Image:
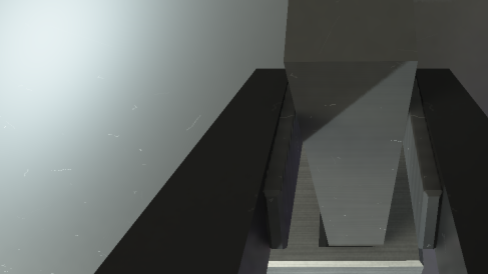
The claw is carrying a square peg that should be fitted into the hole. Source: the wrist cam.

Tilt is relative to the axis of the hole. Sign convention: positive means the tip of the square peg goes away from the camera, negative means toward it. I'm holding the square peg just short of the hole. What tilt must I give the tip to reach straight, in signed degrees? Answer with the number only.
-7
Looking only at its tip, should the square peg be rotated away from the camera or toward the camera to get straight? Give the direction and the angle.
Toward the camera, 7°
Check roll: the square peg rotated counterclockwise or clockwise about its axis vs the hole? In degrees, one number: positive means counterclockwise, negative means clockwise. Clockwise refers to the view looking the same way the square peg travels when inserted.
0
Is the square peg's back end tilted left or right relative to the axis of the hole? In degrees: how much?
1° left
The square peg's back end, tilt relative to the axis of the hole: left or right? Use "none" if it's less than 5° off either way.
none
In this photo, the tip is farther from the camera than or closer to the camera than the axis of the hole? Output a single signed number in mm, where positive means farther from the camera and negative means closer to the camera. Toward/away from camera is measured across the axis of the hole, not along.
-1.0
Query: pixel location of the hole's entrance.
(347, 219)
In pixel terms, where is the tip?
(355, 219)
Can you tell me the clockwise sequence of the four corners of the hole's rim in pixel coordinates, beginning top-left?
(320, 194), (373, 194), (375, 246), (318, 246)
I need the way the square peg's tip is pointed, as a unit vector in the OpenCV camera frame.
[0.01, 0.48, 0.88]
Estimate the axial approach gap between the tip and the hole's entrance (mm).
2.9
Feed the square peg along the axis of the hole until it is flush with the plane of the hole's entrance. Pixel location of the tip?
(355, 222)
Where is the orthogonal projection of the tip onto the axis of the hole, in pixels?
(347, 216)
